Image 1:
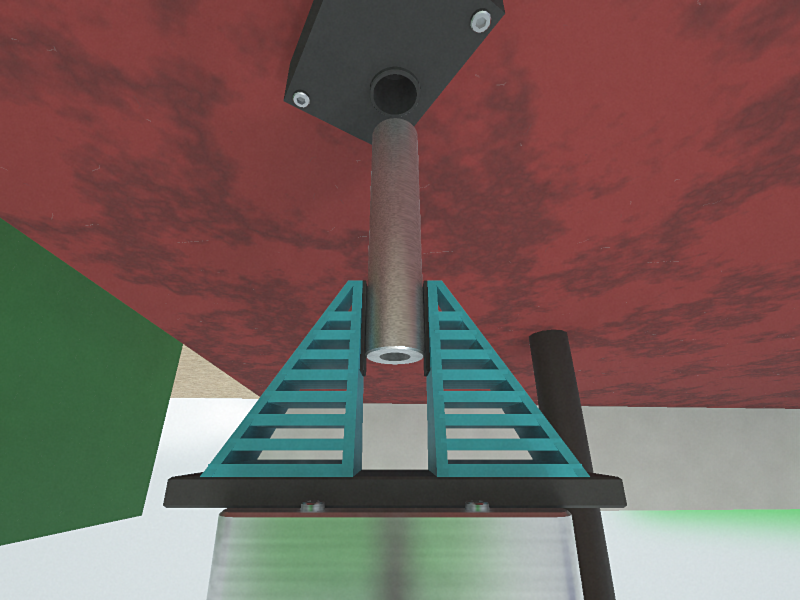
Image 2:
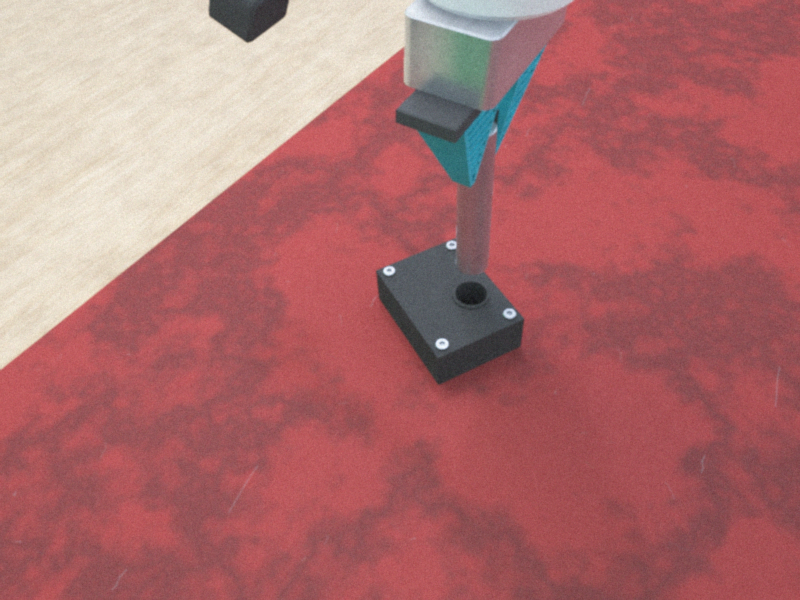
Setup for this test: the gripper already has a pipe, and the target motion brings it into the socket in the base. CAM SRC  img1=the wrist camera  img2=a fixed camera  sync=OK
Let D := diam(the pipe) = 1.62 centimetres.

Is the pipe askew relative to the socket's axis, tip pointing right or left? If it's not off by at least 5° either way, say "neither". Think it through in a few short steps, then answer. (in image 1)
Tip at (395, 137)
50 mm back along its center line: (395, 258)
If it were straight, that would be at (395, 258)
The difference has a component of 0.0 px right
At about 3.29 px/mm, that's 0.0 / 3.29 = 0.0 mm
Its rear end leans asin(0.0 / 50) = 0° that way
=> neither
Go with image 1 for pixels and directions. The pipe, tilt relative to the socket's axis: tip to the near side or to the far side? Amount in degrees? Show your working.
If it were straight, the pipe would be seen about 42° from end-on
It's seen about 42° from end-on
Its rear end leans 42 - 42 = 0°
=> 0°
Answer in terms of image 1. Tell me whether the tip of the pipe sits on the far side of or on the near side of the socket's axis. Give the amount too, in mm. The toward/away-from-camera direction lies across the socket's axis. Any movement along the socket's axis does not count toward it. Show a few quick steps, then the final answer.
Image 1: tip at (395, 137), socket at (395, 95)
Image 2: tip at (472, 263), socket at (471, 293)
Let g be the gap along the axis, d the offset away from image 1's camera, and s the offset to the right in image 1
s ≈ 0.0 mm
In image 1 it looks 13.1 mm out along the axis: 0.6 g + 0.8 d = 13.1
In image 2 it looks 14.9 mm out along the axis: 0.67 g - 0.31 d + 0.68 s = 14.9
Solving: g = 22.1 mm, d = -0.2 mm
=> 0.2 mm to the near side
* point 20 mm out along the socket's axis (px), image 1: (394, 133)
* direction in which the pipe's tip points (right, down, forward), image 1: [0.00, -0.92, 0.40]
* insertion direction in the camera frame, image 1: [0.00, -0.92, 0.40]
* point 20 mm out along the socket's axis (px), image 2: (472, 266)
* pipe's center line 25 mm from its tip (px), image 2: (473, 226)
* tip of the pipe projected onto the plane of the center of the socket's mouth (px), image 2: (470, 293)
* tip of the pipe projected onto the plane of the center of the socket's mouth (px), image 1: (395, 95)
